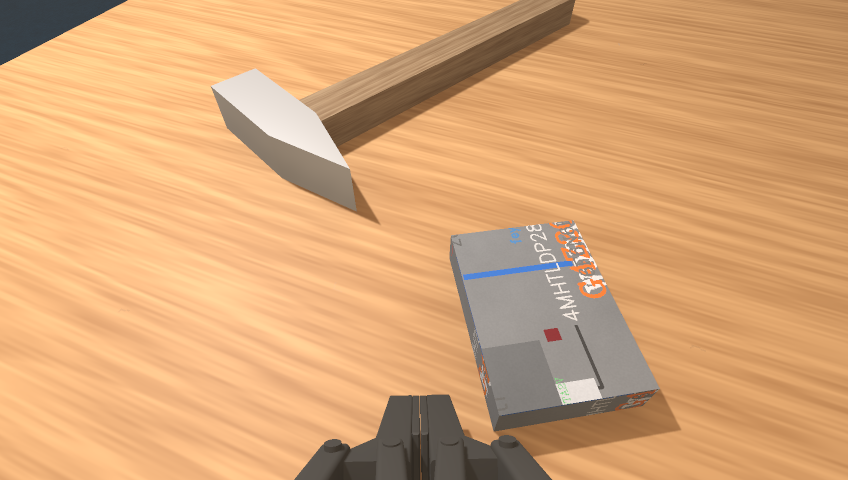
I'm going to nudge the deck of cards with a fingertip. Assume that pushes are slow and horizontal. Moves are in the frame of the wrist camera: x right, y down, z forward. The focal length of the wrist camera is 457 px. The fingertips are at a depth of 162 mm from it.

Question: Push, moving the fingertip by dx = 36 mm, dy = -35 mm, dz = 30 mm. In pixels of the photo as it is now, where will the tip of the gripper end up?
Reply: (507, 308)

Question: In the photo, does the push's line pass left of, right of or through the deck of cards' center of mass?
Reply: Left of it

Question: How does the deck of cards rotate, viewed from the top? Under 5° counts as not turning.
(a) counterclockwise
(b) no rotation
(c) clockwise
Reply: c
